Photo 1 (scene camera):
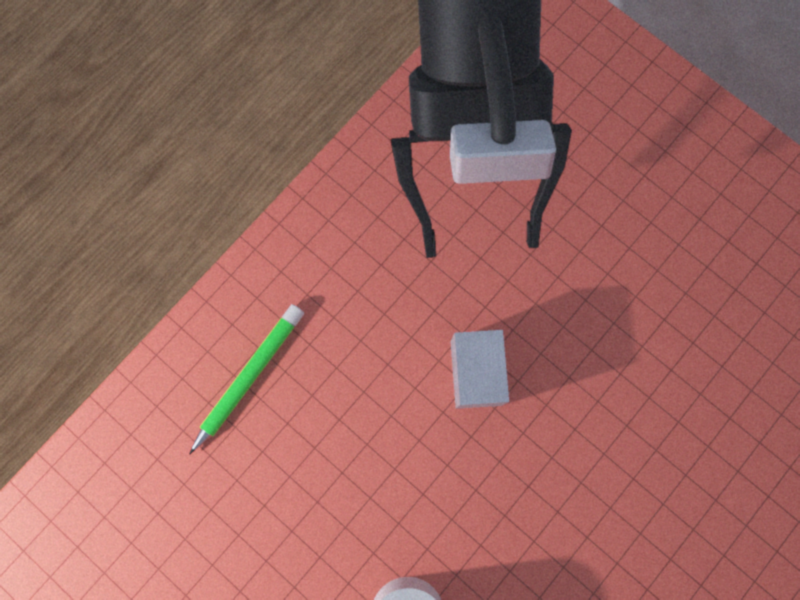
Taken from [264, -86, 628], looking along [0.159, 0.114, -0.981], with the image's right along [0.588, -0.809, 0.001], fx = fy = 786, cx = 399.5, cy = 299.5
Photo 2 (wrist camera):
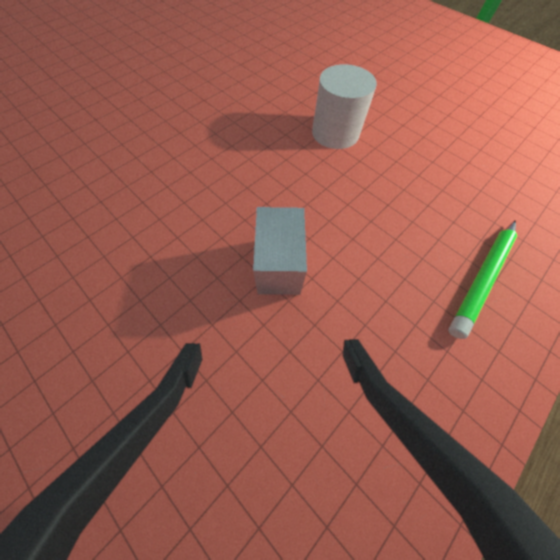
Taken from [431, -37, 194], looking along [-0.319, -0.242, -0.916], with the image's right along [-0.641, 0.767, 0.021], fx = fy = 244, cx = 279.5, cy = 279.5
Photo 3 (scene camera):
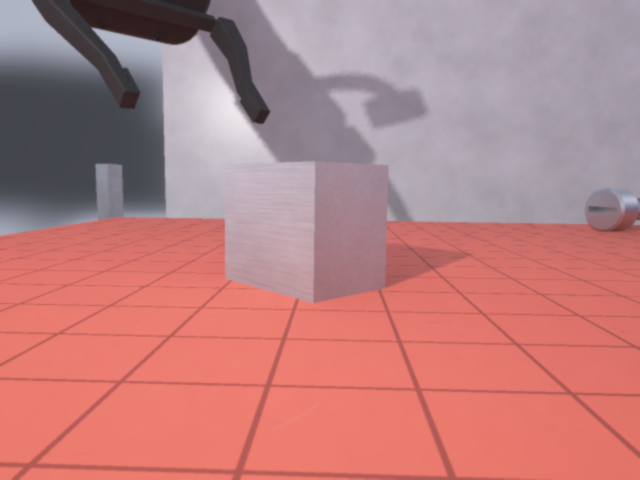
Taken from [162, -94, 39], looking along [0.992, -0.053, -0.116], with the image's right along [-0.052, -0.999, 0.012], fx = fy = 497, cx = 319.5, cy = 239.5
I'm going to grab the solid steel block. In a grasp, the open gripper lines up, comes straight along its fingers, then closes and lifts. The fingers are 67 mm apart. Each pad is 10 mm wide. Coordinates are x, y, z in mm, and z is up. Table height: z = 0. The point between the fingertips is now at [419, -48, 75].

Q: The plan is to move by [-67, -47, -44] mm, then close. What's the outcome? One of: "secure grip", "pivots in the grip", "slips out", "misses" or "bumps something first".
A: secure grip
